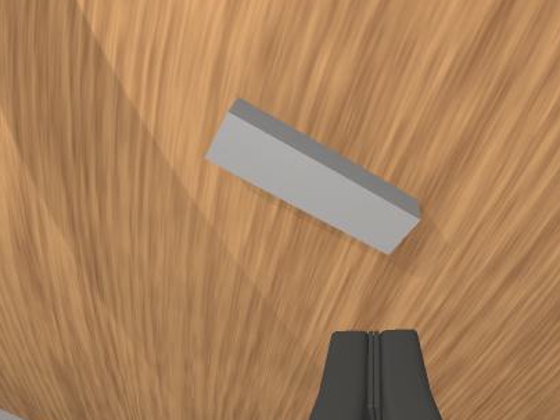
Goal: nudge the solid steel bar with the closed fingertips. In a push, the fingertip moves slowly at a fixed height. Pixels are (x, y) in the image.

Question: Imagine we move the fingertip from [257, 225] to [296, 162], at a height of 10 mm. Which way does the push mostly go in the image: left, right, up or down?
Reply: up

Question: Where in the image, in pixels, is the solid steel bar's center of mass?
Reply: [316, 179]

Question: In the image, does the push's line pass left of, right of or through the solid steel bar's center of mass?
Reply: Left of it

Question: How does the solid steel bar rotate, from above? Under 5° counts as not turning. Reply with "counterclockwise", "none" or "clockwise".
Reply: clockwise
